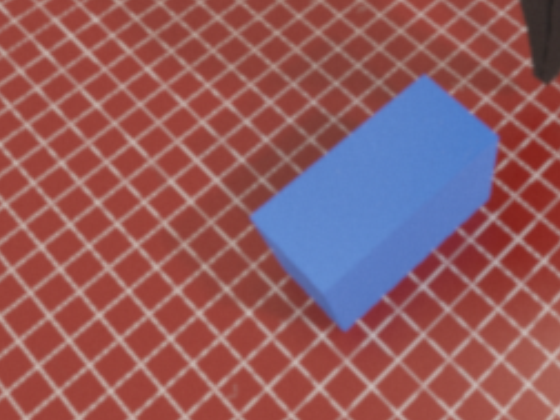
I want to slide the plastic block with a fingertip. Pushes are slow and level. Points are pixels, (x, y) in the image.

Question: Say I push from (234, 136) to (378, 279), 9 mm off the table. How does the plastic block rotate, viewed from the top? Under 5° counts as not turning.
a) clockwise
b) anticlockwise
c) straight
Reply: b
